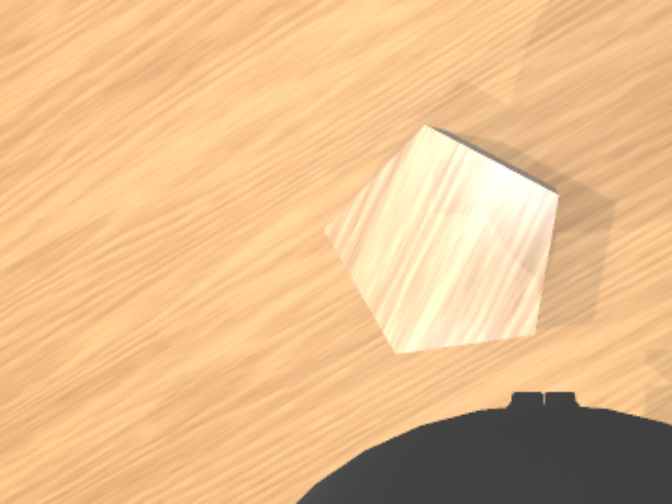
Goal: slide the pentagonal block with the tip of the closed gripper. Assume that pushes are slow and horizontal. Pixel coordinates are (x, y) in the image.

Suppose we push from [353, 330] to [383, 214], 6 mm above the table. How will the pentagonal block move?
It slides, and turns clockwise by about 30° (seen from above).
